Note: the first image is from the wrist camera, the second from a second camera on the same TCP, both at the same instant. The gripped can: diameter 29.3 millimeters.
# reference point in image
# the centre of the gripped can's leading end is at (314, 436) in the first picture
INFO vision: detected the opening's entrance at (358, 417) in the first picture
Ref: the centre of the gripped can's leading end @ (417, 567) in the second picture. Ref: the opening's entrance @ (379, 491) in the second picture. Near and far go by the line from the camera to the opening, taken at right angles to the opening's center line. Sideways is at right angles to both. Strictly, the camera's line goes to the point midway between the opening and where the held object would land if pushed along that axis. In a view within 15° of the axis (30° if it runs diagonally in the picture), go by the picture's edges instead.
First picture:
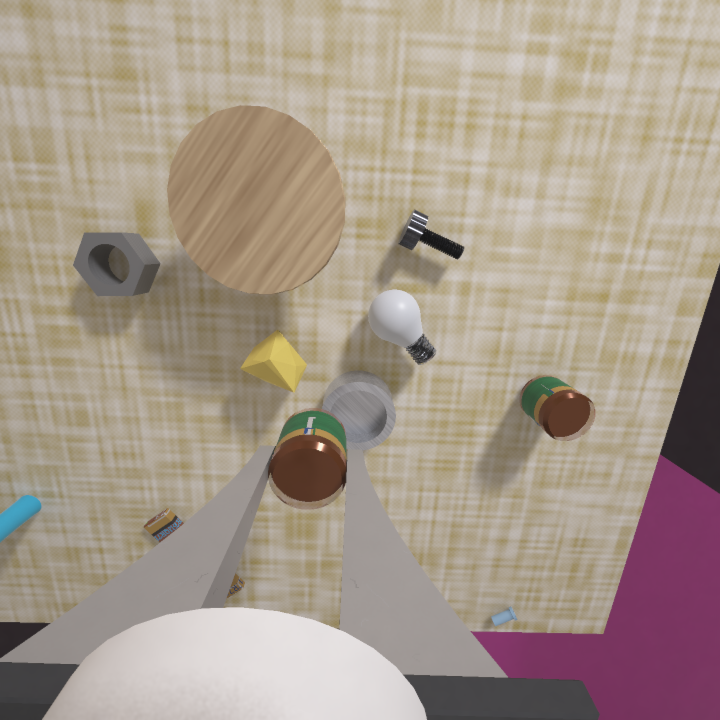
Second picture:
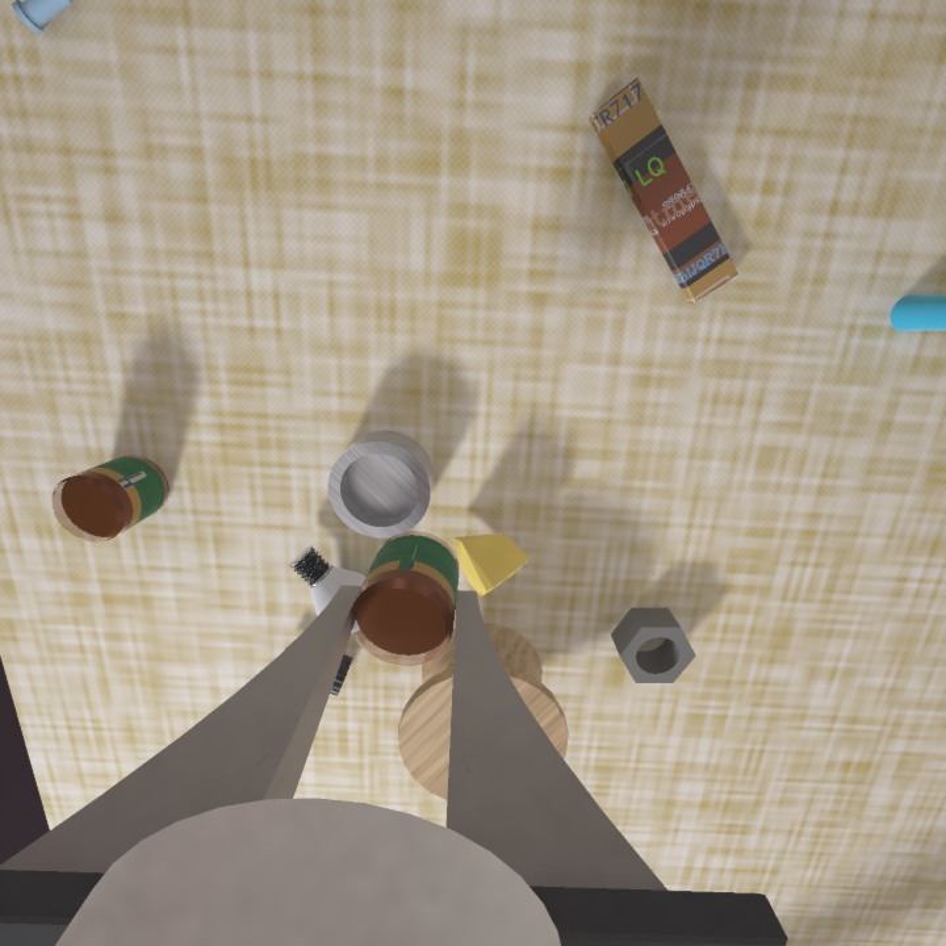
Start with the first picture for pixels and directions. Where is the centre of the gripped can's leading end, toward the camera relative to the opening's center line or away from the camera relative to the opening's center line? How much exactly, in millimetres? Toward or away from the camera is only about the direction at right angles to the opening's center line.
Toward, 10.0 mm
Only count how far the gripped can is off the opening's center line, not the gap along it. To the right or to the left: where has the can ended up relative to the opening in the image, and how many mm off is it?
To the left, 21.9 mm
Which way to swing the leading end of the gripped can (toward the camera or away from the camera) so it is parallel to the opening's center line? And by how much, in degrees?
Toward, 1°
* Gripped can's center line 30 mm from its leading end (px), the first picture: (308, 472)
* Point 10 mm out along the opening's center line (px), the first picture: (358, 425)
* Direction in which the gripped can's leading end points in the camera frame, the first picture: [-0.04, -0.27, 0.96]
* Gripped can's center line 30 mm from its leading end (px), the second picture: (403, 619)
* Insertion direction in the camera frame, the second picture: [0.01, -0.30, 0.95]
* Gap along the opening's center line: 44.6 mm
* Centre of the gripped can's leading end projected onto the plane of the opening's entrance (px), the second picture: (429, 517)
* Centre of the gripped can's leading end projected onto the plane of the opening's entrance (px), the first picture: (321, 398)
